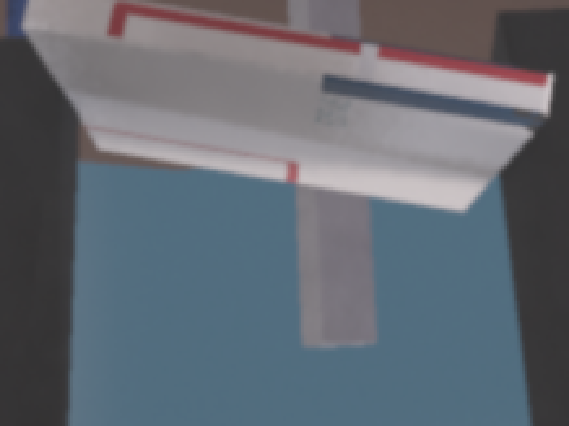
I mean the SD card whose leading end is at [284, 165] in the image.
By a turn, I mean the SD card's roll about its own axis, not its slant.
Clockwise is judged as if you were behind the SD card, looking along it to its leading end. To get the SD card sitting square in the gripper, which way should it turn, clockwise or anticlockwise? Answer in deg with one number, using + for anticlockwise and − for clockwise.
+13

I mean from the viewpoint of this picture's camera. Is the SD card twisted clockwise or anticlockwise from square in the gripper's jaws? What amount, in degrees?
Clockwise, 13°

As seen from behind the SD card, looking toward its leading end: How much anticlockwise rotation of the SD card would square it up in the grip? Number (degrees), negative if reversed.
+13

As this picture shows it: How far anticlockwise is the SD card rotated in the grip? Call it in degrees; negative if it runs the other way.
-13
